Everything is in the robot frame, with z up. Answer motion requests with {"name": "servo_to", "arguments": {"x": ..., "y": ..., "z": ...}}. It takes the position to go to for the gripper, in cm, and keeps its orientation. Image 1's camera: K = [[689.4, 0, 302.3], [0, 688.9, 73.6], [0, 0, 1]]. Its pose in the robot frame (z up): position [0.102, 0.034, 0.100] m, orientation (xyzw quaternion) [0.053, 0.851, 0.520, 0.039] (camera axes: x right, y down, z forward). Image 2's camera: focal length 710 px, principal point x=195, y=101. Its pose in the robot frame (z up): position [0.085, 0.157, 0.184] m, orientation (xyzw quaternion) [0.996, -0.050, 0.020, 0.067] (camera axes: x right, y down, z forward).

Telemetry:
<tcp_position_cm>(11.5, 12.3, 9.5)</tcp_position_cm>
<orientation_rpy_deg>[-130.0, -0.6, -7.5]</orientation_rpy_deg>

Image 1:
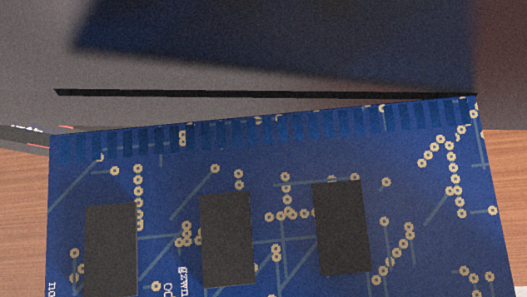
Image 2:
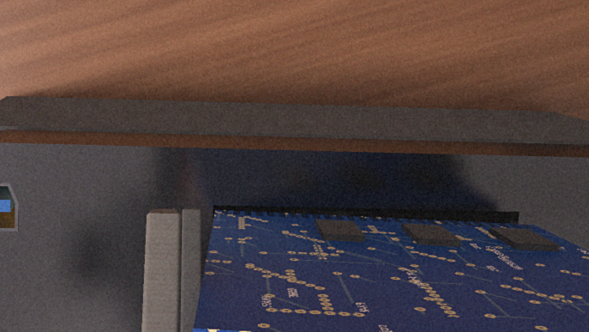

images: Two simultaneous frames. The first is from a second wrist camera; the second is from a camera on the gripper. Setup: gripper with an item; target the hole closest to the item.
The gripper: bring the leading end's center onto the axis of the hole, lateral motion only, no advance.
{"name": "servo_to", "arguments": {"x": 11.5, "y": 12.3, "z": 9.5}}
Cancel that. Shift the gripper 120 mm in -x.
{"name": "servo_to", "arguments": {"x": -0.5, "y": 12.3, "z": 9.5}}
